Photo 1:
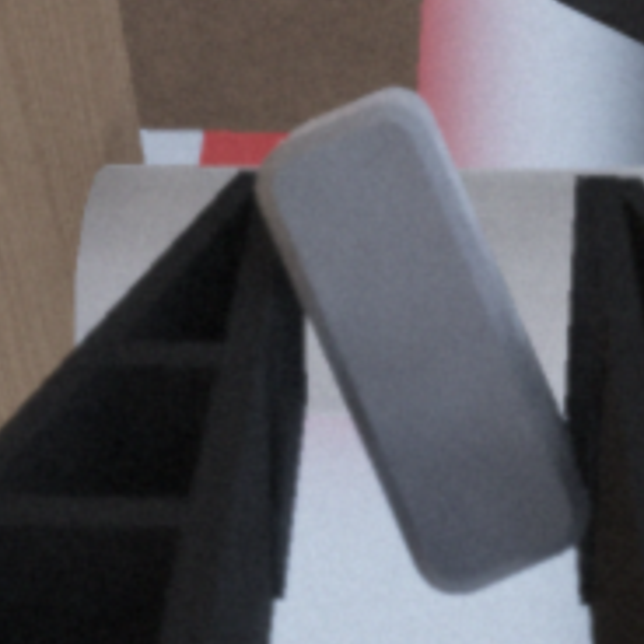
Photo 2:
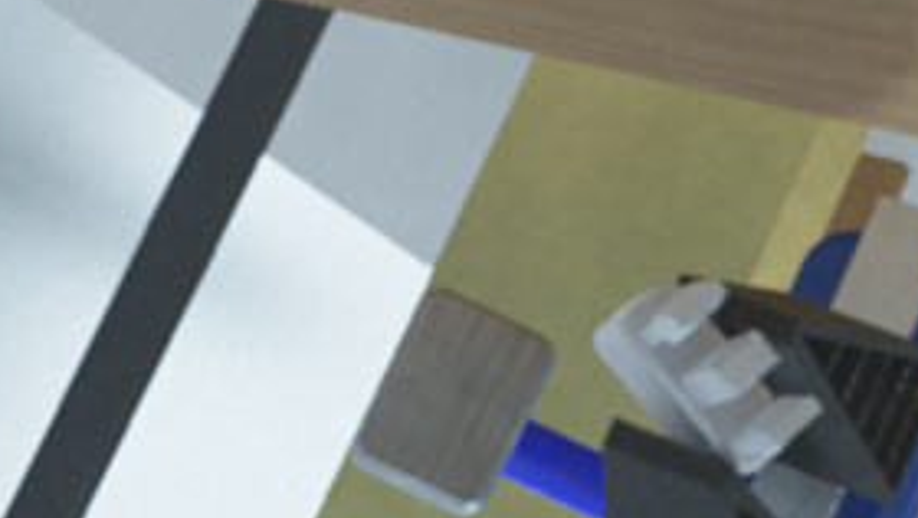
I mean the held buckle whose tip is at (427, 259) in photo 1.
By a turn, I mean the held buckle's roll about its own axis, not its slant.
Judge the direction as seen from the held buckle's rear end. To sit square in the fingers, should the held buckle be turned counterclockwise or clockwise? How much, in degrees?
clockwise, 25°
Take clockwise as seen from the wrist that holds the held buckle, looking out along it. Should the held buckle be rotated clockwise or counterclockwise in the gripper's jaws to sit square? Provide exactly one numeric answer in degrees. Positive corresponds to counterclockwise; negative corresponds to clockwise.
-25
